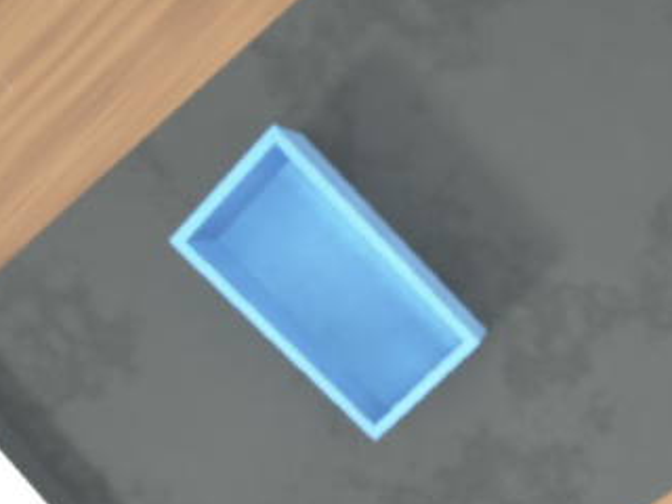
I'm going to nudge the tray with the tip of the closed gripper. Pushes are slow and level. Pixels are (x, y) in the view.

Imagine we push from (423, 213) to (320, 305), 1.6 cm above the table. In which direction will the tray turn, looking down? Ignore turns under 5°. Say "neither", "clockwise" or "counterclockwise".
neither
